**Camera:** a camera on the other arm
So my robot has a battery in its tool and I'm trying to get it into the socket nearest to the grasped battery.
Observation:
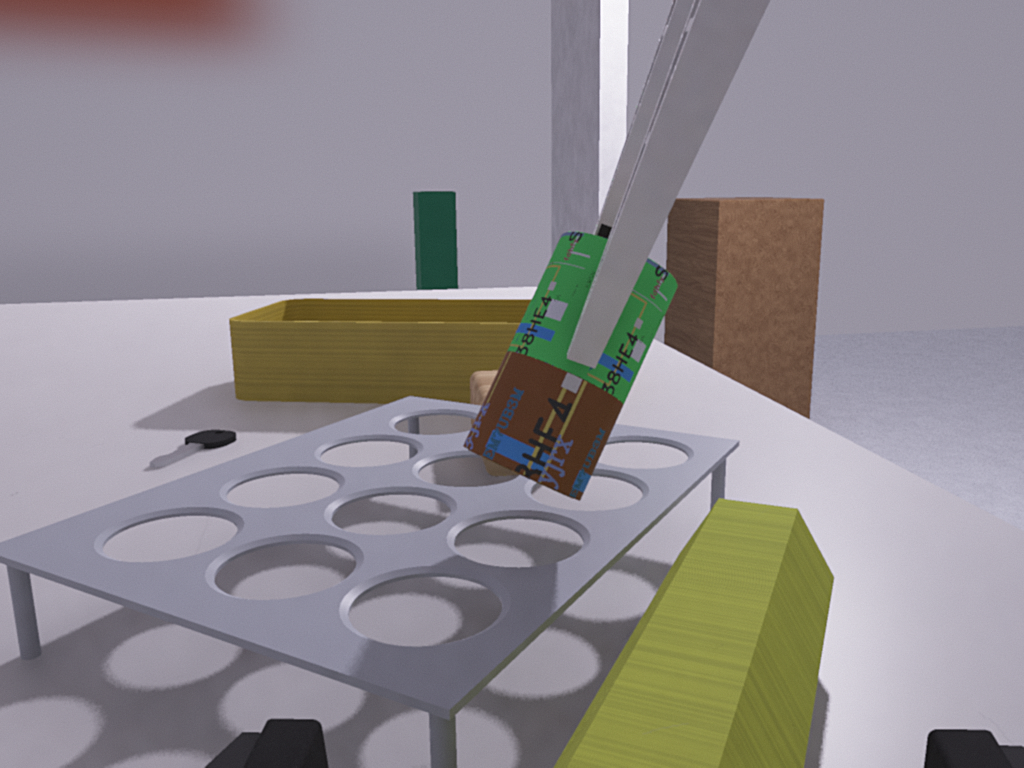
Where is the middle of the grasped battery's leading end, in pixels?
(520, 474)

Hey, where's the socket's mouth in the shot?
(518, 536)

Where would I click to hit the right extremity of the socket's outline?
(583, 535)

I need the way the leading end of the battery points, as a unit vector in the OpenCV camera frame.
[-0.42, 0.90, -0.08]

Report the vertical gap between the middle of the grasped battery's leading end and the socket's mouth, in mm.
18

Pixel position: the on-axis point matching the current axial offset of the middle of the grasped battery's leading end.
(517, 472)

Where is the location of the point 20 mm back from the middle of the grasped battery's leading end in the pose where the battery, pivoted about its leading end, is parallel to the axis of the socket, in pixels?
(519, 398)

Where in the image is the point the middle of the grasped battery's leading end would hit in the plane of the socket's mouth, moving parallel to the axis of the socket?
(521, 538)

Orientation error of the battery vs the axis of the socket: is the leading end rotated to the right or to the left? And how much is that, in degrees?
26° left

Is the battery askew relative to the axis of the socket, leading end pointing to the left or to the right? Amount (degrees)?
26° left

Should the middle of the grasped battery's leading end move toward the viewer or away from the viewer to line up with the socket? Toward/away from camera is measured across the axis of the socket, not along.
Away

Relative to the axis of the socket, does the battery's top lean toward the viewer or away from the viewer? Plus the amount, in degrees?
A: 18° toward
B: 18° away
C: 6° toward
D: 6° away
B

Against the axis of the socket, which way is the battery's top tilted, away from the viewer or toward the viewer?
Away
